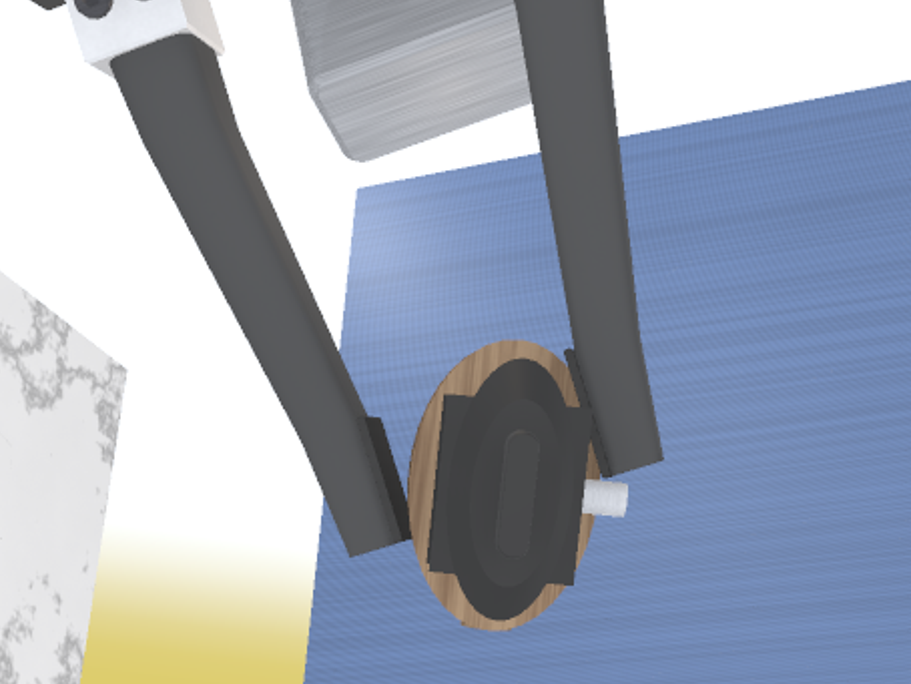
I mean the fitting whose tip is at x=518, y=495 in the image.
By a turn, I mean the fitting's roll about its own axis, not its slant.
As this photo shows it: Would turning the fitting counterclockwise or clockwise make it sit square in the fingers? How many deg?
24° counterclockwise

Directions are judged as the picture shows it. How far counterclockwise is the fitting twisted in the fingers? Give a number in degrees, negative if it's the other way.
-24

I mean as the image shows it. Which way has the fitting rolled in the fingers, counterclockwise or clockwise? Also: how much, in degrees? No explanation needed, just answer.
24° clockwise
